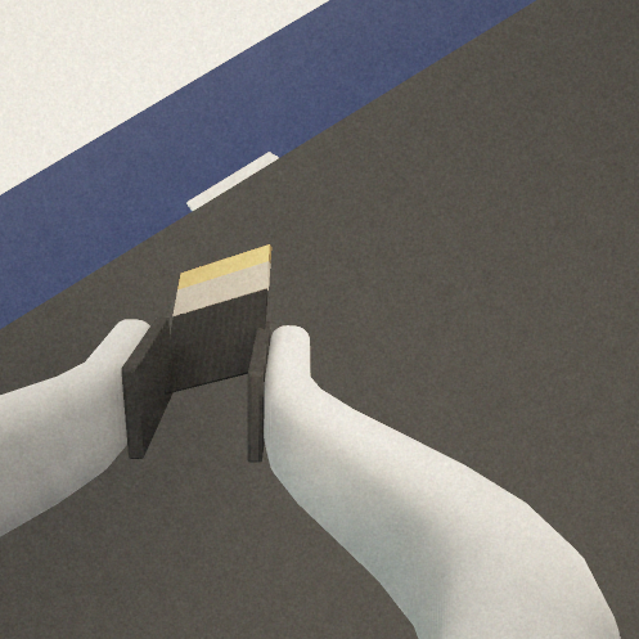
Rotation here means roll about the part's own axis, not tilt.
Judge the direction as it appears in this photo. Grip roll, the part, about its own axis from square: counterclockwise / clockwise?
counterclockwise
